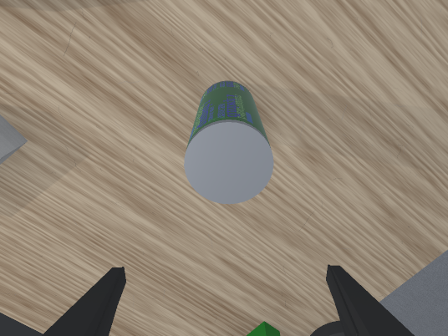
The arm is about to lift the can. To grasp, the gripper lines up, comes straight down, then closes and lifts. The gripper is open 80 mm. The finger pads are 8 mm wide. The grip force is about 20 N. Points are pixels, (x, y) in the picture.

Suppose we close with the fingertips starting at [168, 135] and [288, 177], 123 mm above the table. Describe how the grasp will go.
It's held firmly, and lifts cleanly.
